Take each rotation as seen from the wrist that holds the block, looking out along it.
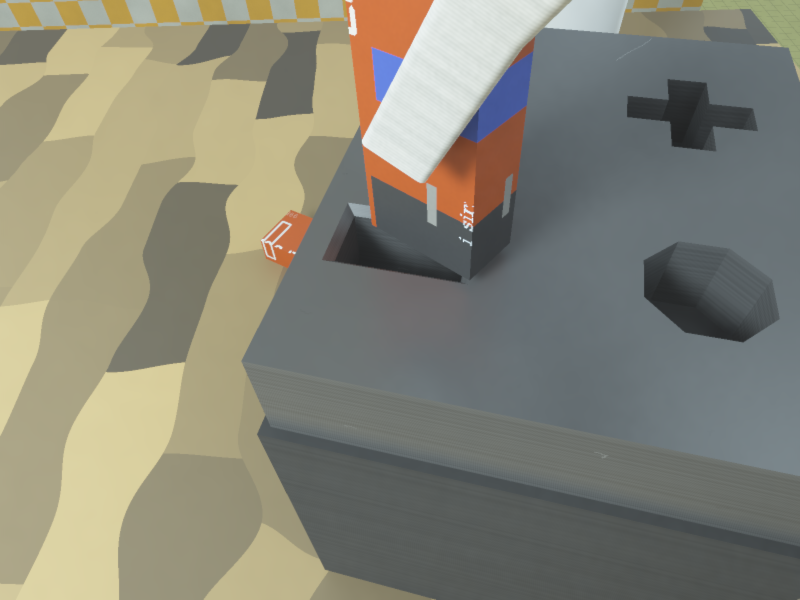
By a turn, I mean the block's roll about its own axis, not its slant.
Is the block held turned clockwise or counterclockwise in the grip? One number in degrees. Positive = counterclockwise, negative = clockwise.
-20.7

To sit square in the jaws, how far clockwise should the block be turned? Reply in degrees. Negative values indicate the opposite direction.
-20.7
